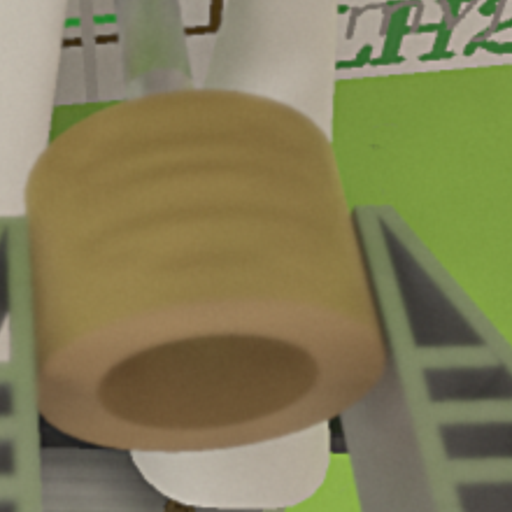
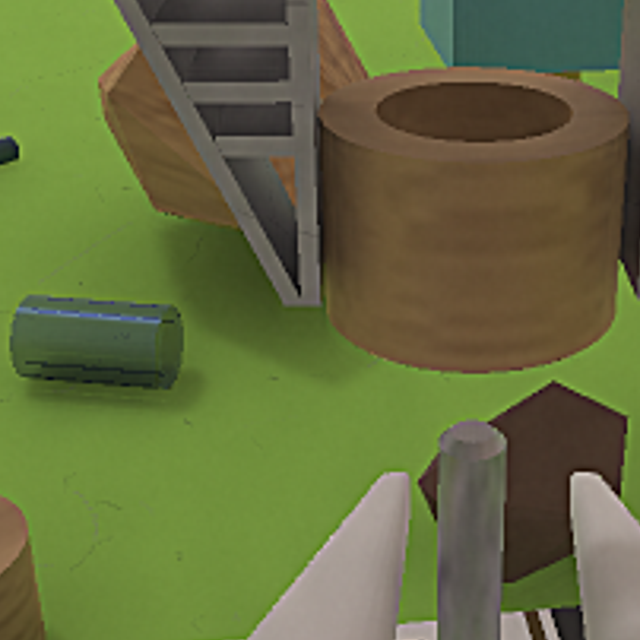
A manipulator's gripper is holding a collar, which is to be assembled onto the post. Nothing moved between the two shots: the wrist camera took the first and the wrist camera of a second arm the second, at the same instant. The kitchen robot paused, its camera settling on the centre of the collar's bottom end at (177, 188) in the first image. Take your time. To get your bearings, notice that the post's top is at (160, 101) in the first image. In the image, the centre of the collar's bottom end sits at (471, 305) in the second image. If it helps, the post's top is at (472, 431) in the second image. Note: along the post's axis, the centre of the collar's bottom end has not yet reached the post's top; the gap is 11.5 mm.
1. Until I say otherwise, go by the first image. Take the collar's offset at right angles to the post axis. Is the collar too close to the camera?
Yes.
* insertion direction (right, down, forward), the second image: [-0.02, 0.90, 0.44]
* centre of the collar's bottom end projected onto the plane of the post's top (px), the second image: (469, 417)
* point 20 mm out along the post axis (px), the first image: (188, 291)
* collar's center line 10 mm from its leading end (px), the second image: (472, 199)
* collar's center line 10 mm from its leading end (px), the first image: (193, 292)
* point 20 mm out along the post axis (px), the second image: (476, 227)
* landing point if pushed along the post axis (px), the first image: (162, 83)
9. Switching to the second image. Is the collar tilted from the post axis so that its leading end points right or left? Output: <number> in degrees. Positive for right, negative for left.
0
